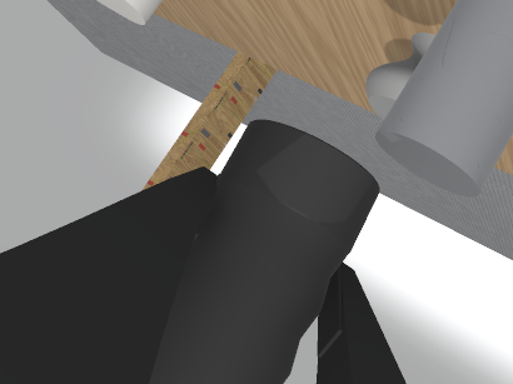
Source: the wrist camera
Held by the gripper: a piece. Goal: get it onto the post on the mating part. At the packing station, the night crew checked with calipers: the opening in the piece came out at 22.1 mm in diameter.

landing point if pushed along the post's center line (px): [342, 112]
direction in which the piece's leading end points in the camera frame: [0.45, -0.83, 0.33]
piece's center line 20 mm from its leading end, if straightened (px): [253, 253]
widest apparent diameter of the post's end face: 120 px
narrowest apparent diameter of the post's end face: 30 px
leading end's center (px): [314, 157]
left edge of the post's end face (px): [375, 133]
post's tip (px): [426, 164]
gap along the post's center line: 10 mm

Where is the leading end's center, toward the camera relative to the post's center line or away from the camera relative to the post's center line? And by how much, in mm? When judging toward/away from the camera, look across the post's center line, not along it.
toward, 1 mm

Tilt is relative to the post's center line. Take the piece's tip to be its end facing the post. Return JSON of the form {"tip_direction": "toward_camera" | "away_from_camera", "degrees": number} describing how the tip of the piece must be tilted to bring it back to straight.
{"tip_direction": "toward_camera", "degrees": 3.2}

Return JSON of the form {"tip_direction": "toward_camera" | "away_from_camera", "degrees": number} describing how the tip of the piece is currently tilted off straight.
{"tip_direction": "away_from_camera", "degrees": 3.2}

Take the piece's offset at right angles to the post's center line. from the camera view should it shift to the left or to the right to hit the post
to the right

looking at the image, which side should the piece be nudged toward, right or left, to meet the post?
right

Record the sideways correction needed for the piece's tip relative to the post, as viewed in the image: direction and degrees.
Right, 4.6°

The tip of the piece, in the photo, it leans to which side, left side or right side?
left
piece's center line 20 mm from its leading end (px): [261, 257]
